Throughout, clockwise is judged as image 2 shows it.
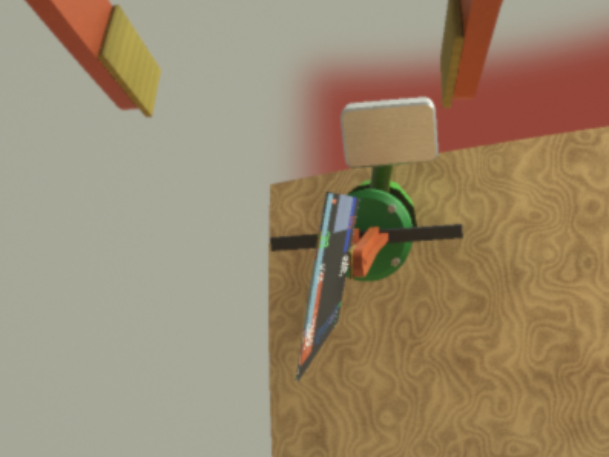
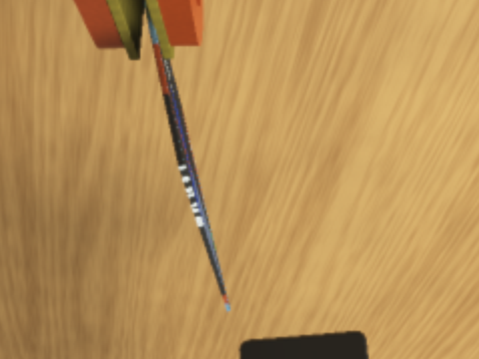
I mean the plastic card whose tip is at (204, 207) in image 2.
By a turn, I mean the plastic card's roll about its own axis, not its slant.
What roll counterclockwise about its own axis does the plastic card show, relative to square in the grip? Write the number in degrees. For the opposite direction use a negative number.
14
